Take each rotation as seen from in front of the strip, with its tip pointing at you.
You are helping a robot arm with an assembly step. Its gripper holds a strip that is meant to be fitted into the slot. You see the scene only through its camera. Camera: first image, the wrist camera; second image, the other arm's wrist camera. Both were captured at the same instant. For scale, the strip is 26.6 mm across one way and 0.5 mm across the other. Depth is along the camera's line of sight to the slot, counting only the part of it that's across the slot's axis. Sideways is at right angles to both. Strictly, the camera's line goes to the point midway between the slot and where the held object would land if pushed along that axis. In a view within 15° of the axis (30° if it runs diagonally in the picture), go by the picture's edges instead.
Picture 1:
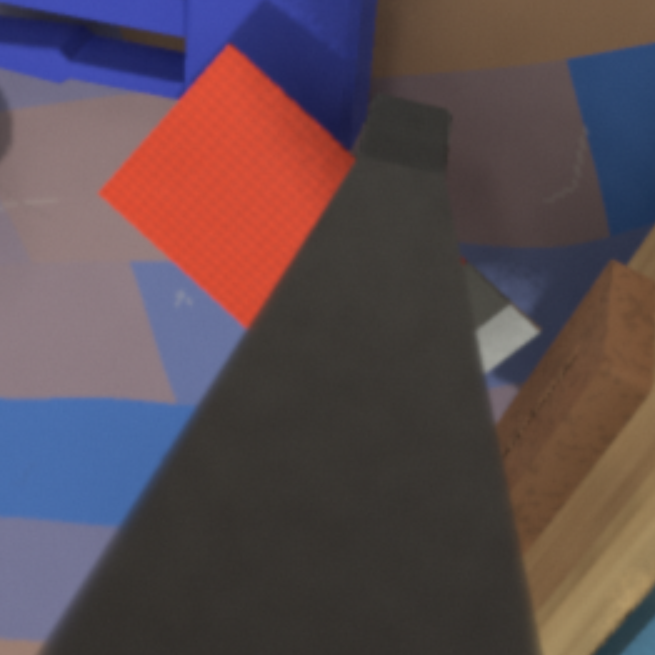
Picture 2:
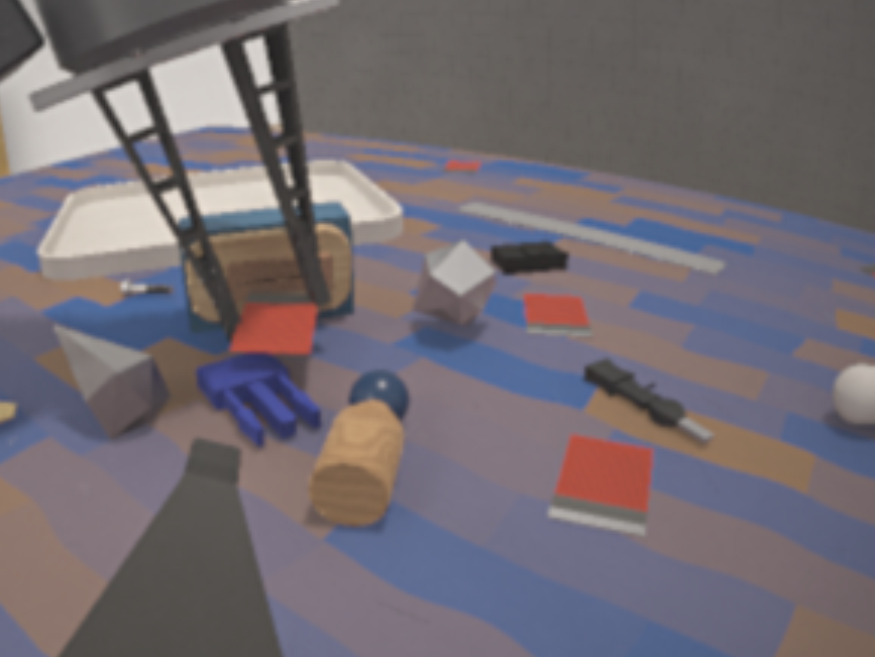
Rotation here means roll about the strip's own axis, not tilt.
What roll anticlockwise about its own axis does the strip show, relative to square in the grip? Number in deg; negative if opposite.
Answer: 13
